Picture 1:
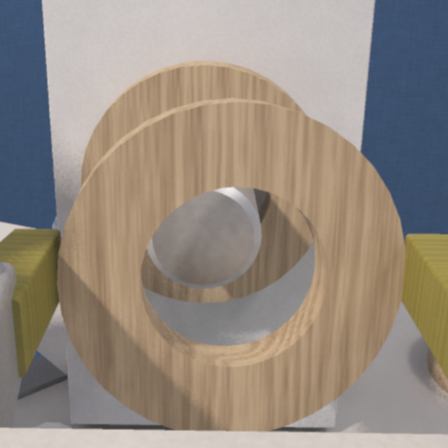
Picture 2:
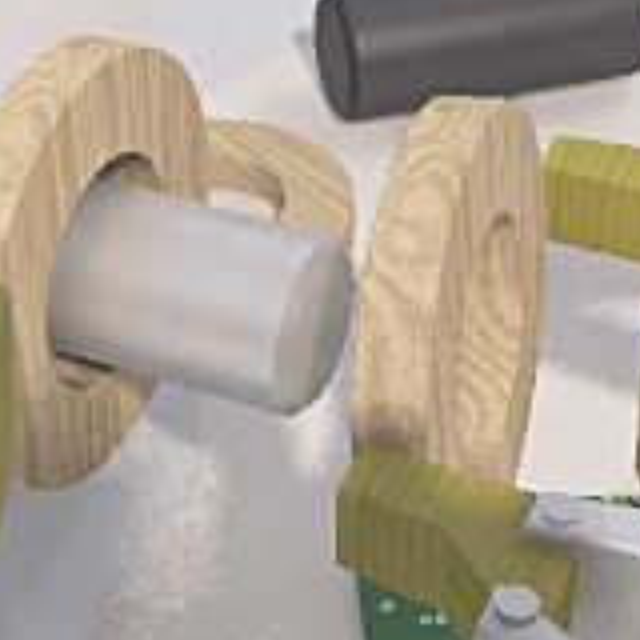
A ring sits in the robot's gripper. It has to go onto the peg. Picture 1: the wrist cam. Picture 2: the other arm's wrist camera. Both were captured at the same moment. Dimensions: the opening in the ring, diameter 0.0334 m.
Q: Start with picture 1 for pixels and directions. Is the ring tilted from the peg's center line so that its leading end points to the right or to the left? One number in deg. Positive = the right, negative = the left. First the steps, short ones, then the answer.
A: Leading end at (228, 264)
10 mm back along its center line: (235, 281)
If it were straight, that would be at (230, 287)
The difference has a component of 5.8 px to the right
At about 5.71 px/mm, that's 5.8 / 5.71 = 1.0 mm
Its rear end leans asin(1.0 / 10) = 6° that way, so its leading end points to the left
Answer: -6
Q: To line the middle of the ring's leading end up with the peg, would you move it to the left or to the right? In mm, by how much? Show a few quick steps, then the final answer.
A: Leading end at (228, 264), peg at (203, 238)
Gap along the axis ≈ 12.1 mm
Pushed straight on, it lands at (227, 240)
Its miss has a component of 24.2 px to the right
Scale that way ≈ 4.86 px/mm
Offset = 24.2 / 4.86 = 5.0 mm
Answer: 5.0 mm left
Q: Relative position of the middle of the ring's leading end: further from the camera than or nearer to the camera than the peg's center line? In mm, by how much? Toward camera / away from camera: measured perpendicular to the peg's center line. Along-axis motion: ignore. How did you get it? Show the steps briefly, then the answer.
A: Picture 1: leading end at (228, 264), peg at (203, 238)
Picture 2: leading end at (424, 333), peg at (323, 330)
Let g be the gap along the axis, d the offset away from picture 1's camera, and s the offset to the right in picture 1
s ≈ 5.0 mm
In picture 1 it looks 4.7 mm out along the axis: 0.37 g + 0.93 d - 0.05 s = 4.7
In picture 2 it looks 12.7 mm out along the axis: 0.95 g + 0.21 d + 0.23 s = 12.7
Solving: g = 12.0 mm, d = 0.5 mm
Answer: 0.5 mm further
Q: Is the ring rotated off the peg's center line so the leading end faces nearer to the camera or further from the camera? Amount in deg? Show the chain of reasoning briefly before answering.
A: If it were straight, the ring would be seen about 24° from end-on
It's seen about 19° from end-on
Its rear end leans 24 - 19 = 5° nearer to the camera, so its leading end points further from the camera
Answer: 5° further
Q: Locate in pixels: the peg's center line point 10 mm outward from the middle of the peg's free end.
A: (202, 257)
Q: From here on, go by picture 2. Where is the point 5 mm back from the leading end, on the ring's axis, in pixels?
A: (461, 338)
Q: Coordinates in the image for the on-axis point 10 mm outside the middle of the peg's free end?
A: (395, 349)
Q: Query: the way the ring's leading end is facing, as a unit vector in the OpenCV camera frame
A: [-0.93, -0.10, 0.35]
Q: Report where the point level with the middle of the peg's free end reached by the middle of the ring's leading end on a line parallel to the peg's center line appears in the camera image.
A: (338, 311)
